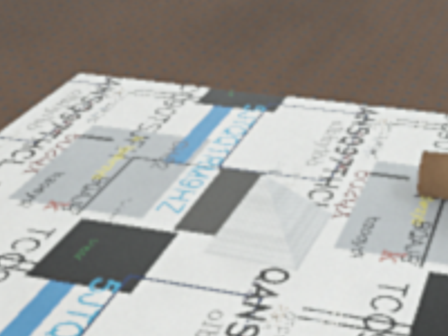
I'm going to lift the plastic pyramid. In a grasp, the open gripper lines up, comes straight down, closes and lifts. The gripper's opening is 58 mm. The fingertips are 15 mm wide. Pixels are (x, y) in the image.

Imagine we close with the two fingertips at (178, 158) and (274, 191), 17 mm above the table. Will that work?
No
